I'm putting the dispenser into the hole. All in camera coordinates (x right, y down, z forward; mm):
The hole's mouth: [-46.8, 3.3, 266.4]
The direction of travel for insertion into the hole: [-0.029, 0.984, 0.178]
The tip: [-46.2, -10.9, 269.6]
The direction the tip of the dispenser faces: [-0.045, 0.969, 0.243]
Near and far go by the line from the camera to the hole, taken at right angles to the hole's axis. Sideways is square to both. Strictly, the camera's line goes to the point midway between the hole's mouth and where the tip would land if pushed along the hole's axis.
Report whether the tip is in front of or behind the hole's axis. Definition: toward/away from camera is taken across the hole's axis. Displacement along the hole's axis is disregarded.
Behind
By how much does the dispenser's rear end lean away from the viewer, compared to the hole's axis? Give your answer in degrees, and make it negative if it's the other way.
-4
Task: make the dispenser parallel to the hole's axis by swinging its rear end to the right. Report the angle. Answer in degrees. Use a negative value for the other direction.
0
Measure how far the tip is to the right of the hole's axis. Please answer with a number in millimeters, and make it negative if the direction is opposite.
1.1
